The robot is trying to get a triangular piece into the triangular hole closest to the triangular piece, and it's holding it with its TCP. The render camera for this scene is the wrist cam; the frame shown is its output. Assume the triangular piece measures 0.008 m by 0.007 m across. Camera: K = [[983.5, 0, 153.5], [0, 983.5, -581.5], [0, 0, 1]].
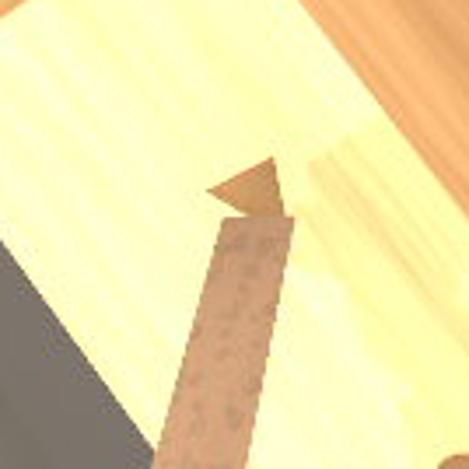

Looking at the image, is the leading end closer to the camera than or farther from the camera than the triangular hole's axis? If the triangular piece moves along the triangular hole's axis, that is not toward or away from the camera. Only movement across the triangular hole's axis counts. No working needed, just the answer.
Farther

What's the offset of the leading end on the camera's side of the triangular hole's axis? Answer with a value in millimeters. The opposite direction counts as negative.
-2.0

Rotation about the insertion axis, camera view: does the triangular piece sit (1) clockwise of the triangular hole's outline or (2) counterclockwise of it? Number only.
1

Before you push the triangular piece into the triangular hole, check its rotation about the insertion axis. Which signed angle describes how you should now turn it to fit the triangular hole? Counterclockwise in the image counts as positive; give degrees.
+24°

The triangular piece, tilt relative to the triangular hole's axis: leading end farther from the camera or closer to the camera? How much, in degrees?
6° farther

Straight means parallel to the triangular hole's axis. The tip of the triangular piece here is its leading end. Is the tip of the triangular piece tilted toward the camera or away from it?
away

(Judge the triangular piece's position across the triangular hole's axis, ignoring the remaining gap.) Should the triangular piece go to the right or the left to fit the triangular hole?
It should go to the left.

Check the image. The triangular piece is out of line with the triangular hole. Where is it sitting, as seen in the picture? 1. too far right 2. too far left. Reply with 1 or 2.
1
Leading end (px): (265, 238)
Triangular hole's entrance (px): (255, 196)
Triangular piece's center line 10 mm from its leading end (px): (244, 329)
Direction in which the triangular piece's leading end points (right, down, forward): [0.30, -0.04, 0.95]
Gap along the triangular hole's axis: 2.2 mm
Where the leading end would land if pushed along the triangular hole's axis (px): (269, 219)
